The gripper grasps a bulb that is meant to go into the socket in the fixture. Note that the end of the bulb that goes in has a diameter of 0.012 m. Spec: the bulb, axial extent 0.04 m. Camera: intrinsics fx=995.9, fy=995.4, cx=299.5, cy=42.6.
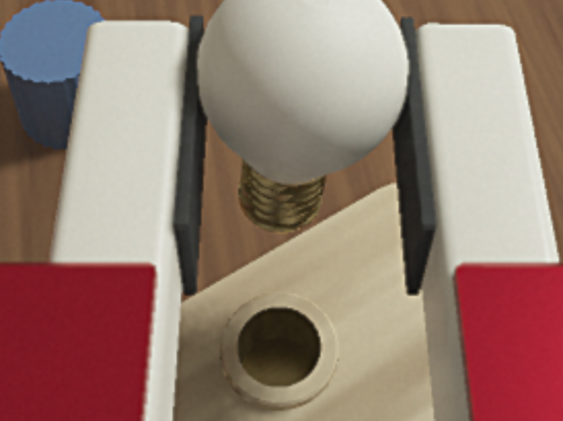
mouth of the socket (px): x=279, y=345
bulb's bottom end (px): x=278, y=199
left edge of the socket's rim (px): x=237, y=345
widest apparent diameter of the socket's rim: 84 px
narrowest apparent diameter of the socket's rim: 80 px
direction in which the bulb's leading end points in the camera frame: [-0.12, 0.69, 0.71]
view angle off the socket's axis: 23°
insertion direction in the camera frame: [-0.02, 0.64, 0.76]
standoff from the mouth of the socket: 26 mm
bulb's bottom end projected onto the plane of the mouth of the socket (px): x=277, y=282
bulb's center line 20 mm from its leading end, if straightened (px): x=280, y=116
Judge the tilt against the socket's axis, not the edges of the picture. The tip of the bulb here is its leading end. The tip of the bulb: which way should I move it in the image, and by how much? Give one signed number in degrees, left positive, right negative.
-6°
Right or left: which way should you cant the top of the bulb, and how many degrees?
Left, 6 degrees
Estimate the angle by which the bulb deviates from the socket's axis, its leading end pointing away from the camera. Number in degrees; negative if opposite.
-4
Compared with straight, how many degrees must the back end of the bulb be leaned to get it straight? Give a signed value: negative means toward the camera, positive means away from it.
-4°
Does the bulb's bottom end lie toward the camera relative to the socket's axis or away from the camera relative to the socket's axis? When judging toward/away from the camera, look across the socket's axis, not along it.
away
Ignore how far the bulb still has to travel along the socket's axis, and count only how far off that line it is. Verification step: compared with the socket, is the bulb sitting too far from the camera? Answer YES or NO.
YES
